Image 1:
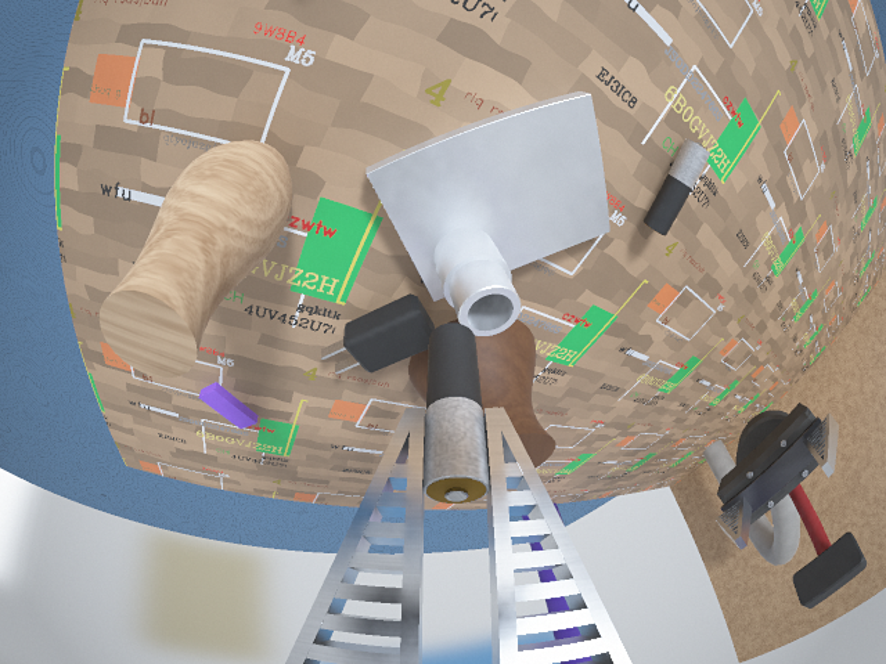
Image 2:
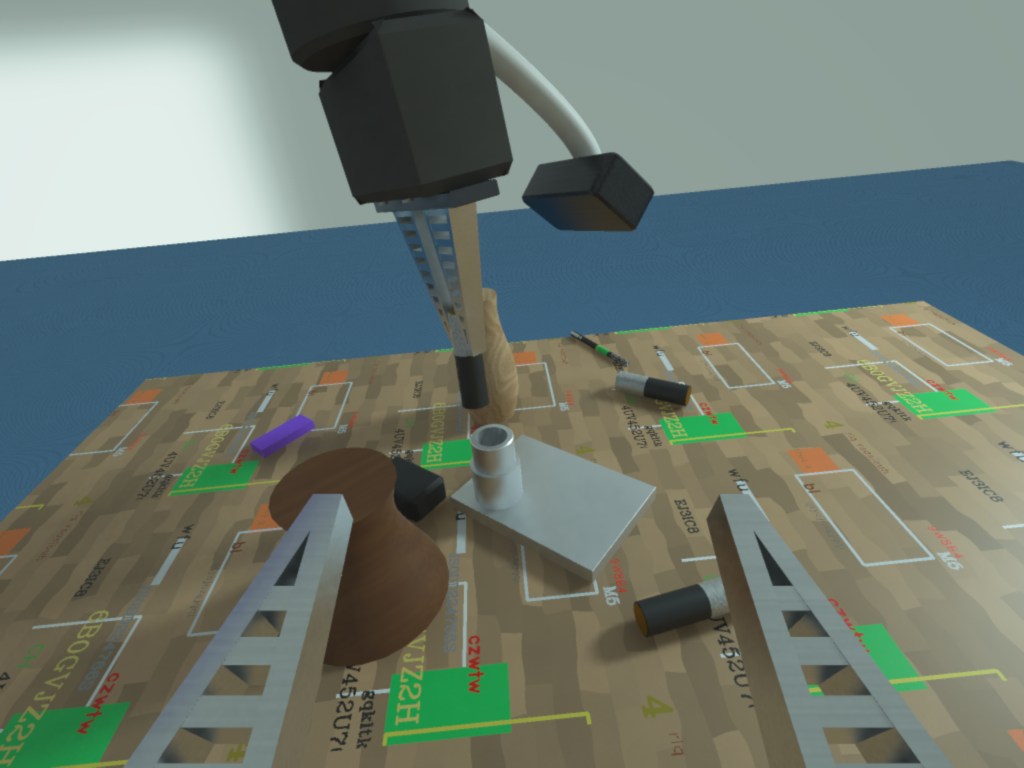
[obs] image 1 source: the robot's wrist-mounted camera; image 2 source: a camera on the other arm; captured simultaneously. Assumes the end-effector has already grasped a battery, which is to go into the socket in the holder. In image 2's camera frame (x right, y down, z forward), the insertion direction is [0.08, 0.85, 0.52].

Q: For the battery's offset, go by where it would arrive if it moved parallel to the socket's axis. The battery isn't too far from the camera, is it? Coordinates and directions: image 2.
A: Yes, it is.

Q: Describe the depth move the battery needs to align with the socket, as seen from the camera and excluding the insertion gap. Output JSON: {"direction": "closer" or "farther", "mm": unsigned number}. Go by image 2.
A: {"direction": "closer", "mm": 14.5}

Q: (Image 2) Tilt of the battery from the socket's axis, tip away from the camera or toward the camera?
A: toward

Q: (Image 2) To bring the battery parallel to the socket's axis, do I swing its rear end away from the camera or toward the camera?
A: toward

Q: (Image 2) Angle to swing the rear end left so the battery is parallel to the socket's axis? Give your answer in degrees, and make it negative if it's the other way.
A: -1

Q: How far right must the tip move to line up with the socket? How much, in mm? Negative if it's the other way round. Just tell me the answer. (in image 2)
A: 5.8

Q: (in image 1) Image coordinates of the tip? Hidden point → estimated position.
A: (452, 340)

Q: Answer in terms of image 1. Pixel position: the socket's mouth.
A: (490, 313)

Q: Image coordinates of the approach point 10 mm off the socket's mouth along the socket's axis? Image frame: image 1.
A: (499, 333)

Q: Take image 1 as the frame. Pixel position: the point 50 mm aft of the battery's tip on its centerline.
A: (456, 492)

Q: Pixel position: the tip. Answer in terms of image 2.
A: (475, 404)

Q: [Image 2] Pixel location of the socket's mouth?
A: (491, 436)

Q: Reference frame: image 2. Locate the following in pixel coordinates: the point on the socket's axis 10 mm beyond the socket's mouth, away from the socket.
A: (489, 420)

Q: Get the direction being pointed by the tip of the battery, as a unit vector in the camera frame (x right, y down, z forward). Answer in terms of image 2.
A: [0.12, 0.93, 0.34]

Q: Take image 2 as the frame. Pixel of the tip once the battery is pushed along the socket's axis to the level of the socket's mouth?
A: (478, 421)

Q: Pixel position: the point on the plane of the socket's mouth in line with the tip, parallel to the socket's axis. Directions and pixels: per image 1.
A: (445, 317)

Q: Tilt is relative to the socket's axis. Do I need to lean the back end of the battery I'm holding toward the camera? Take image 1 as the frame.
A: No.

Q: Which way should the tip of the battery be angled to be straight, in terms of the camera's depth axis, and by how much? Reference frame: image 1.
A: Toward the camera, 7°

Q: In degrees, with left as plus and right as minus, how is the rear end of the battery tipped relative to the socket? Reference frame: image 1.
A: +9°

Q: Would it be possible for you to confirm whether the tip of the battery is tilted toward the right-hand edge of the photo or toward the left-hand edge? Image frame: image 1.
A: It is tilted toward the right-hand edge.

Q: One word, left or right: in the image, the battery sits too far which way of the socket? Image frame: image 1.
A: left
